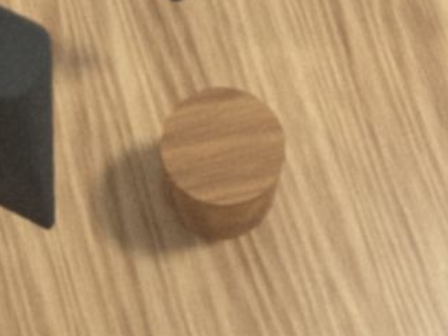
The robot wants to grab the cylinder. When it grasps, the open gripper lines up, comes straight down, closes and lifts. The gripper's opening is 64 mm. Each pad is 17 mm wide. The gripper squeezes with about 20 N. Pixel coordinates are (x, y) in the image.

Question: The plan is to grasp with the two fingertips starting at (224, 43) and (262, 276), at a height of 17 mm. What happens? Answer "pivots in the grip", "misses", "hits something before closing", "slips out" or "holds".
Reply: holds
